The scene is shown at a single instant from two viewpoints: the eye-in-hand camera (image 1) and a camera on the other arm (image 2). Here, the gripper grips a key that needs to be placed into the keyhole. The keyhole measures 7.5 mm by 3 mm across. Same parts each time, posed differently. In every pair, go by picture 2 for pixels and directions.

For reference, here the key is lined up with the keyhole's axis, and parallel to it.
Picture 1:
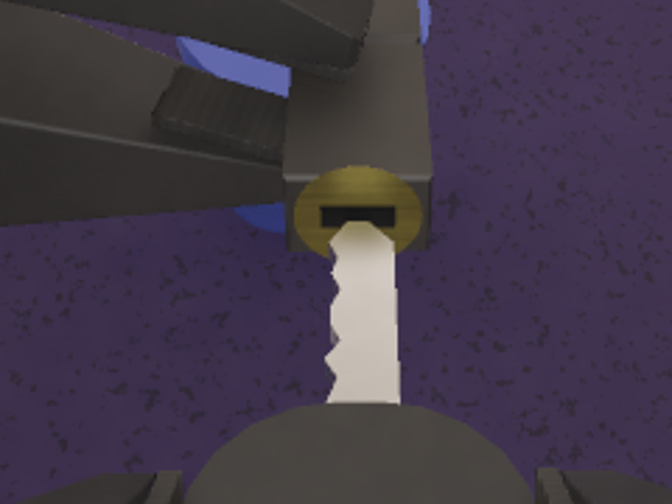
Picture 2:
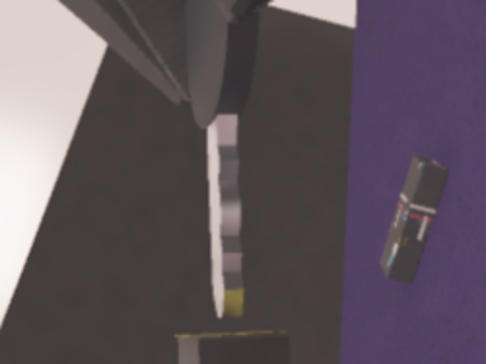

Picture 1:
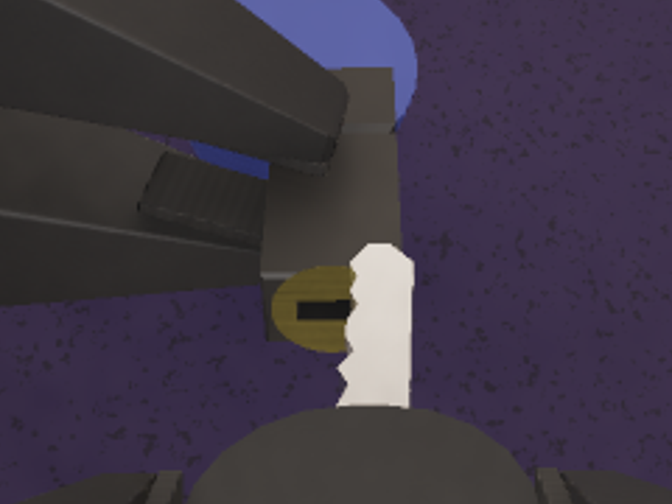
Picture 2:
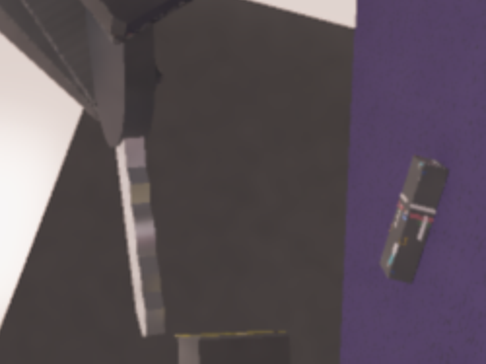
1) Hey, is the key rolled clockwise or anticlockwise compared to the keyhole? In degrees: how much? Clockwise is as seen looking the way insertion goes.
anticlockwise, 3 deg
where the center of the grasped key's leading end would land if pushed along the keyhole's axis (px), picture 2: (153, 336)
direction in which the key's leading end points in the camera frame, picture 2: [0.12, 0.99, 0.02]
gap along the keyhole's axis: 0.3 mm

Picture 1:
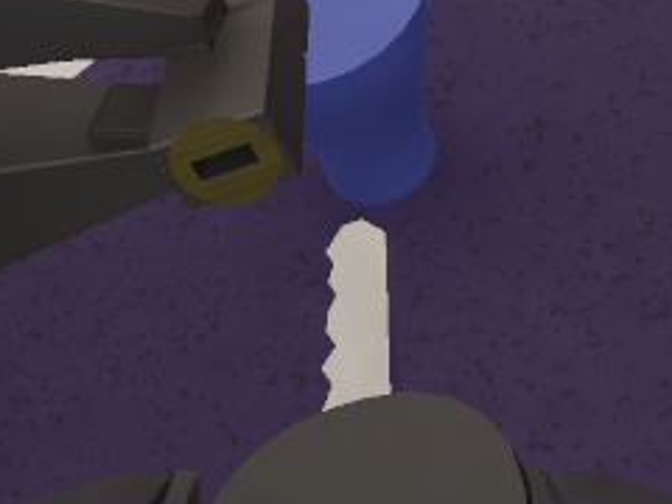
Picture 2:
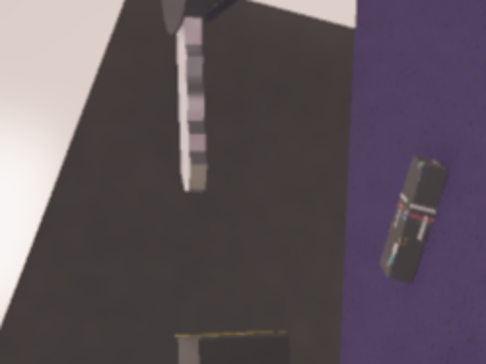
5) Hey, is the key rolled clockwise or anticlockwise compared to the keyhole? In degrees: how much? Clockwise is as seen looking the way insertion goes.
anticlockwise, 1 deg
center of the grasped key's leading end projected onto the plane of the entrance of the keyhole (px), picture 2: (200, 333)
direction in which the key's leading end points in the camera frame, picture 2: [0.04, 1.00, -0.06]
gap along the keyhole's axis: 19.6 mm

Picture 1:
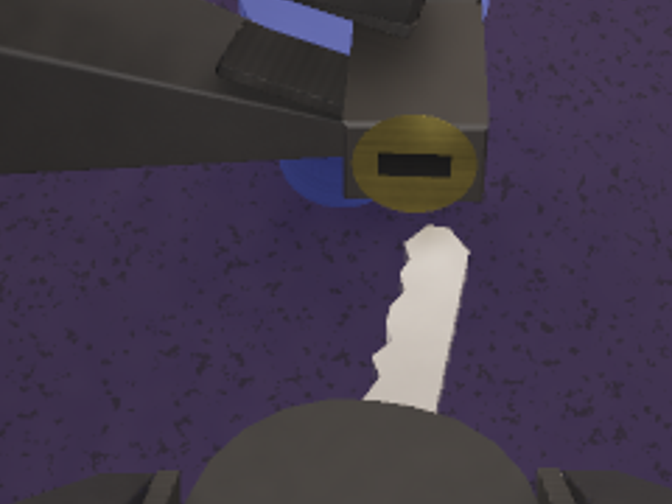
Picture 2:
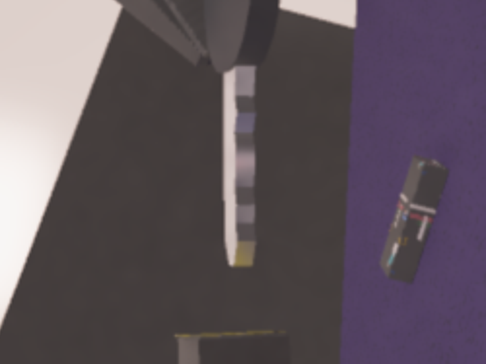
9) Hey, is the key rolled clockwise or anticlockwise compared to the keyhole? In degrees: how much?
anticlockwise, 1 deg
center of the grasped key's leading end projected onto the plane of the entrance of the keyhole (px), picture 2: (243, 333)
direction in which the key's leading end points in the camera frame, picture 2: [0.00, 1.00, 0.09]
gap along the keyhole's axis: 8.2 mm
